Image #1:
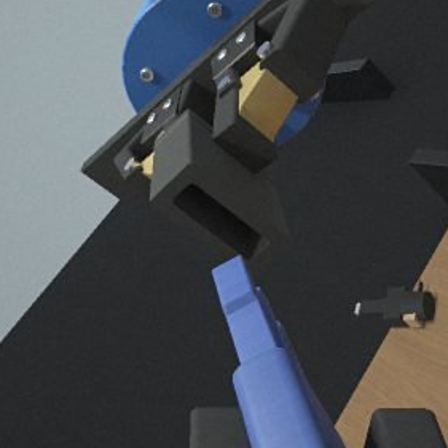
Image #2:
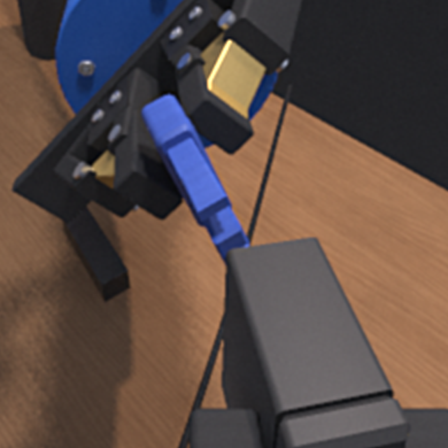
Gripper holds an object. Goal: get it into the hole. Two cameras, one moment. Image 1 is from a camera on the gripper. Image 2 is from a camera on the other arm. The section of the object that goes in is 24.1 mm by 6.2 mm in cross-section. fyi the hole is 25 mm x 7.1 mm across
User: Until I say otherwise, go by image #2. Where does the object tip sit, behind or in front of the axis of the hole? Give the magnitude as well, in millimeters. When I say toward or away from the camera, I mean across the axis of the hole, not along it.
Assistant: behind, 4.4 mm
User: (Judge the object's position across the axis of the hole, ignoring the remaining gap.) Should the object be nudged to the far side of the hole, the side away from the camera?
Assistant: No
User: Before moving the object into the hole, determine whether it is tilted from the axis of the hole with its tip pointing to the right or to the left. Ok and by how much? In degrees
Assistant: right, 8 degrees
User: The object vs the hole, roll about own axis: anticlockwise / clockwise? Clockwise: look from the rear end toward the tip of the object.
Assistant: clockwise
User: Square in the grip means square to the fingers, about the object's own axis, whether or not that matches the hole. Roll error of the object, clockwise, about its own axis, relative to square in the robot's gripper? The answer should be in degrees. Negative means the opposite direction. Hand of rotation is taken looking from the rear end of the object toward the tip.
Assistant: -26
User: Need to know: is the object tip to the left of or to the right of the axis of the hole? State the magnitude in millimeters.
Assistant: left, 1.7 mm
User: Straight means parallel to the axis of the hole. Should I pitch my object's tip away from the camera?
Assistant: Yes.
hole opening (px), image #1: (221, 223)
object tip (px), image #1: (249, 300)
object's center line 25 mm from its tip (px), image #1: (296, 427)
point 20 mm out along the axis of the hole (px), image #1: (230, 290)
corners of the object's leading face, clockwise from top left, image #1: (211, 270), (240, 254), (283, 327), (256, 342)
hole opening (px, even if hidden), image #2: (266, 317)
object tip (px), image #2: (232, 244)
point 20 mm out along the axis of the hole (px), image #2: (234, 224)
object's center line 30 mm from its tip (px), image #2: (186, 160)
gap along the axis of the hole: 19.6 mm
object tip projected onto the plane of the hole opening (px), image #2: (262, 337)
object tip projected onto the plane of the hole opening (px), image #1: (238, 232)
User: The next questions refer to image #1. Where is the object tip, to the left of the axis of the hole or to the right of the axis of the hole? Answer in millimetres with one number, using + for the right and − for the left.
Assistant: +3.3
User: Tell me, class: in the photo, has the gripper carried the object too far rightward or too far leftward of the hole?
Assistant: It has carried it too far rightward.
